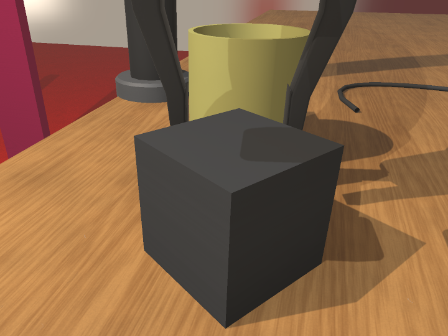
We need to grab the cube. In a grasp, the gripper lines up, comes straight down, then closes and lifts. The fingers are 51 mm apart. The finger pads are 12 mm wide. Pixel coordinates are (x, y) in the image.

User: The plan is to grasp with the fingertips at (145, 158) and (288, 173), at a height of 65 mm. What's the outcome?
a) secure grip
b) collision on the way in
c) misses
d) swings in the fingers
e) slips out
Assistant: c
